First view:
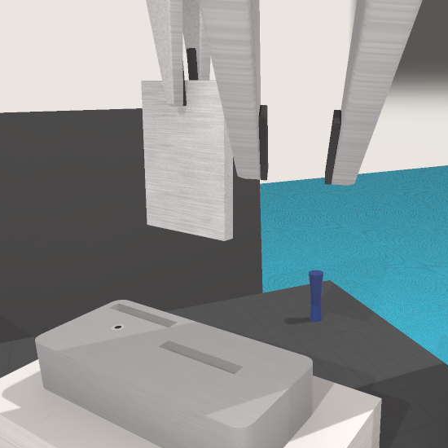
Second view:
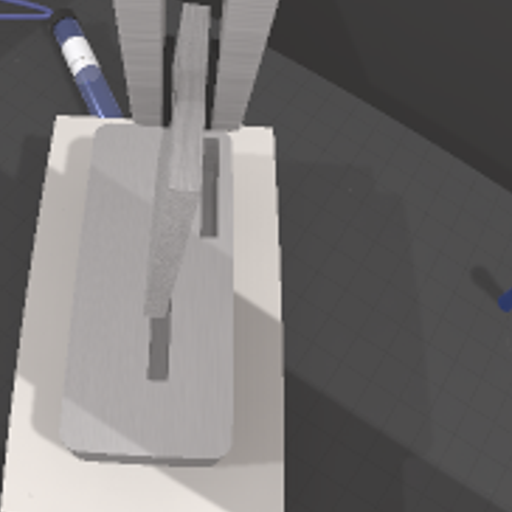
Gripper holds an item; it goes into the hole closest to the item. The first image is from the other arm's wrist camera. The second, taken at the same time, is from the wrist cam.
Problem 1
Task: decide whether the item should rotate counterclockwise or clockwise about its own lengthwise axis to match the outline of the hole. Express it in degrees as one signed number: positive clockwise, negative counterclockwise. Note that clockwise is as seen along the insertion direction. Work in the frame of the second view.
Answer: -1
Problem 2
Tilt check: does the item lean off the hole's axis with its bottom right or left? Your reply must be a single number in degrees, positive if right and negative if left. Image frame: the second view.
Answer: -4
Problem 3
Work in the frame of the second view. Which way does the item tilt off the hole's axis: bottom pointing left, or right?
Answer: Left
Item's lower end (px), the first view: (188, 231)
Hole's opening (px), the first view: (199, 356)
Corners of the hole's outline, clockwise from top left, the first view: (158, 346), (168, 340), (243, 366), (234, 374)
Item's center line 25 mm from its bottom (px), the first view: (187, 183)
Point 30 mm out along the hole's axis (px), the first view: (195, 308)
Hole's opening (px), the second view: (160, 317)
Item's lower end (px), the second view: (160, 238)
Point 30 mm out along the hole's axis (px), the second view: (162, 290)
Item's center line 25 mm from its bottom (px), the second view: (168, 198)
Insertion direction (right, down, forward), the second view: [-0.05, 0.52, 0.85]
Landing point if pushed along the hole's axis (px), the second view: (156, 317)
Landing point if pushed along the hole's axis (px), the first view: (197, 357)
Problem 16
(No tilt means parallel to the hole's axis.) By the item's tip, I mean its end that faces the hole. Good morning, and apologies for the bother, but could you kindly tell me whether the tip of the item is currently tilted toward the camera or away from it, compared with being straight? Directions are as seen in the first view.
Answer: Toward
